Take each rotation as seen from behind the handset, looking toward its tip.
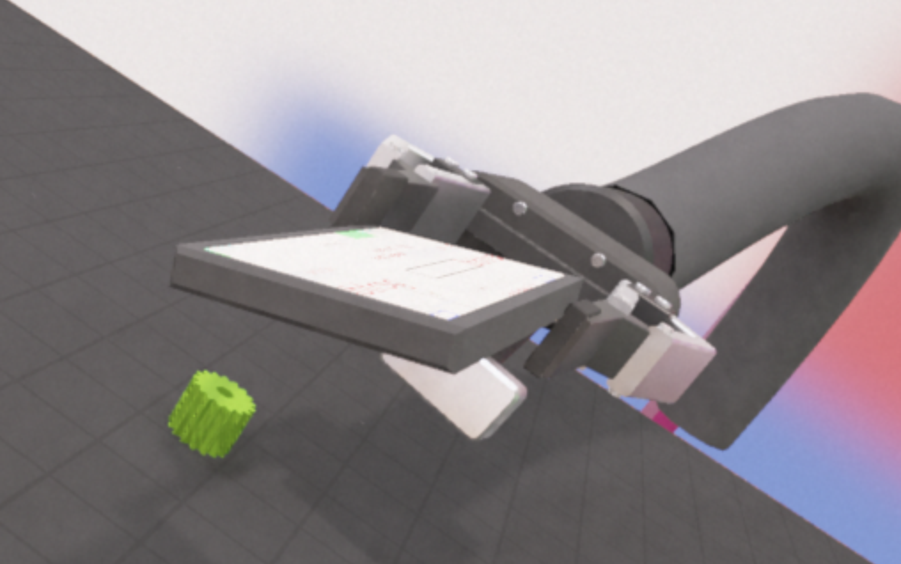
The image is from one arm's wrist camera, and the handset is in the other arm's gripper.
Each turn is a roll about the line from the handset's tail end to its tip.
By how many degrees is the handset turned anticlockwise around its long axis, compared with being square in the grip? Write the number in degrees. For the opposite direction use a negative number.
-20
